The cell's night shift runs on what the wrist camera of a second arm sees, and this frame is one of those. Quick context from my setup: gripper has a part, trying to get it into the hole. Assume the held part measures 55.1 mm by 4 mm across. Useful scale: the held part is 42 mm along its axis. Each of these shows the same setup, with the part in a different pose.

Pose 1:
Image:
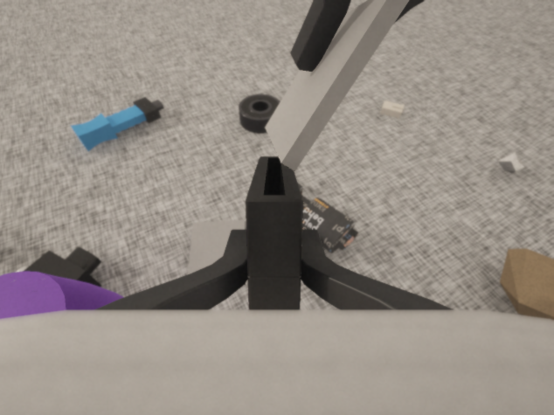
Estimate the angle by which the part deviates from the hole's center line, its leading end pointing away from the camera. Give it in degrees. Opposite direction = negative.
1.9
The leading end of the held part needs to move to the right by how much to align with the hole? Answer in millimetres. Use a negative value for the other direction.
-0.5
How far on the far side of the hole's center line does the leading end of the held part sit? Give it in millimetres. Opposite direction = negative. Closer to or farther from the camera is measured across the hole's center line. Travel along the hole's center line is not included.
6.5
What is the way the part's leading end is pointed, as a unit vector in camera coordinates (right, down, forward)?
[-0.53, 0.79, 0.29]

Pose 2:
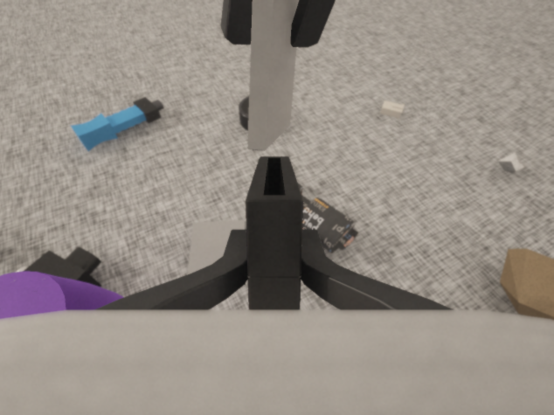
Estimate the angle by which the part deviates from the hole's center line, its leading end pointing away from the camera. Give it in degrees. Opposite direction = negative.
3.6
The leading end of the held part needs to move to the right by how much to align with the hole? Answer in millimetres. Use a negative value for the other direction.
-0.1
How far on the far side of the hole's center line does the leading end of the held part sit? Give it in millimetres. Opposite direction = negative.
2.7
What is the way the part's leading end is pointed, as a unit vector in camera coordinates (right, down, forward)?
[-0.07, 0.93, 0.37]

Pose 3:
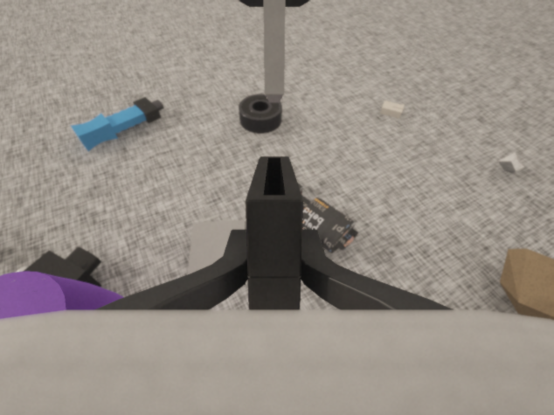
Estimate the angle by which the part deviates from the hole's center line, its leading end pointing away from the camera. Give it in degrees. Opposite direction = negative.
0.0
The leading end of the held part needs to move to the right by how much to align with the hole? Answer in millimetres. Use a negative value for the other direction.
0.0
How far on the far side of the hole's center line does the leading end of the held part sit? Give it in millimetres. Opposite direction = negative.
0.0
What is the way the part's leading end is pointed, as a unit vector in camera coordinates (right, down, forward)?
[0.00, 0.95, 0.31]

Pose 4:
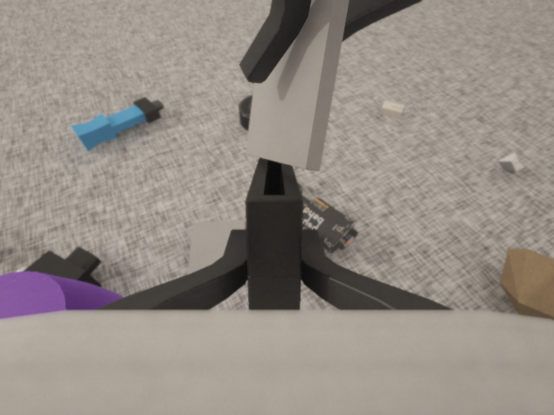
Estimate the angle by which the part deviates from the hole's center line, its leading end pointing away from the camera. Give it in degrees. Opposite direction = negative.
-6.6
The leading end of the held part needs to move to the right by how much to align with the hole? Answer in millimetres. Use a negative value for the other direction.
0.2
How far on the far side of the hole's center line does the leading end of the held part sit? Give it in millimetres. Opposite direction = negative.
7.6
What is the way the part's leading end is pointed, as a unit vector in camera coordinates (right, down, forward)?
[-0.14, 0.97, 0.20]

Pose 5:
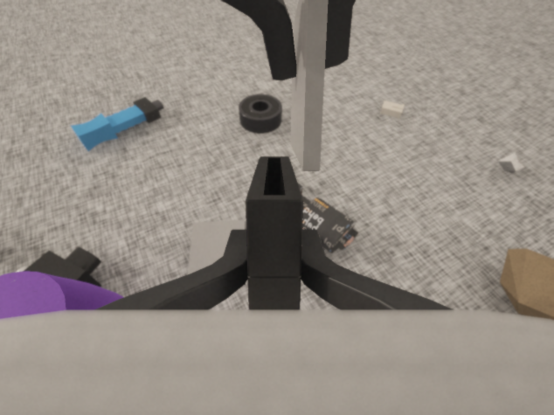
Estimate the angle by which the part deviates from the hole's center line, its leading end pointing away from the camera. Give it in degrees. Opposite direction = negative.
-0.1
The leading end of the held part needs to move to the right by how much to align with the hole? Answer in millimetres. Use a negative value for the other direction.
-8.3
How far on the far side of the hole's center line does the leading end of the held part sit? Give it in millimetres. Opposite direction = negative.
5.6
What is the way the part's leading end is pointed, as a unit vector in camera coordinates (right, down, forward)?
[0.00, 0.95, 0.31]

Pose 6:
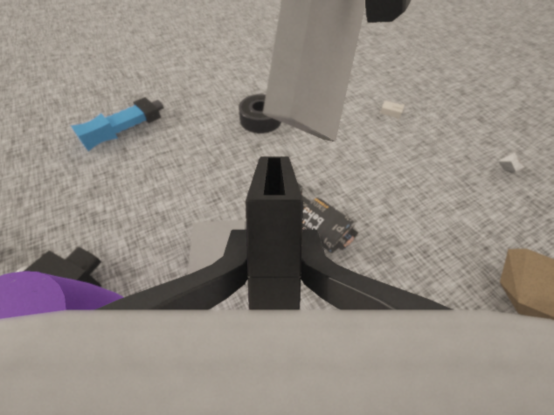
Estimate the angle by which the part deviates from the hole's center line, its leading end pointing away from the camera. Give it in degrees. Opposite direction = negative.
-6.1
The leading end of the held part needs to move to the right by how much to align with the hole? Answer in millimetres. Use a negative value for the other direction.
-9.8
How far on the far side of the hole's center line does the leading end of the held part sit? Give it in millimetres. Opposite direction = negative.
-21.3
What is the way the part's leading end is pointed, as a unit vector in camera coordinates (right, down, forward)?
[-0.18, 0.96, 0.22]
